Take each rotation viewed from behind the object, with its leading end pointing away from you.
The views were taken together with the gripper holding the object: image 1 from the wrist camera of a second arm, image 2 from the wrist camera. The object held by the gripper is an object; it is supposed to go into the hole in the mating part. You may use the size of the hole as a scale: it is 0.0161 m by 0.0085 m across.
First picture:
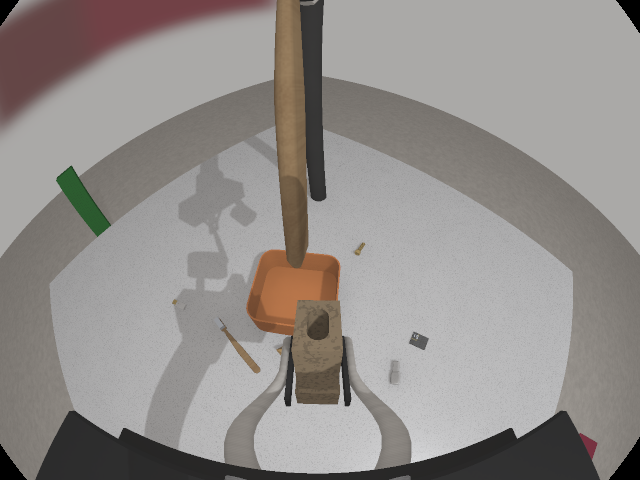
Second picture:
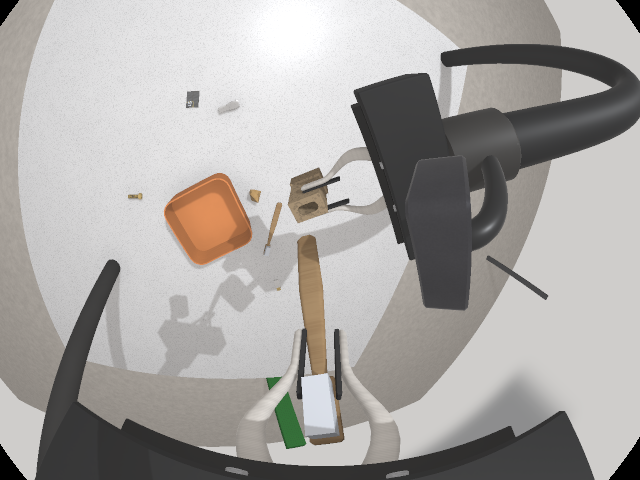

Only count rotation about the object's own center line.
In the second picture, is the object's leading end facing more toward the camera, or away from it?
away
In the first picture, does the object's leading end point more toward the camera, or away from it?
away
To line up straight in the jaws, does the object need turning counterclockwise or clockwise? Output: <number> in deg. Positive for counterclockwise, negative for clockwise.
-13
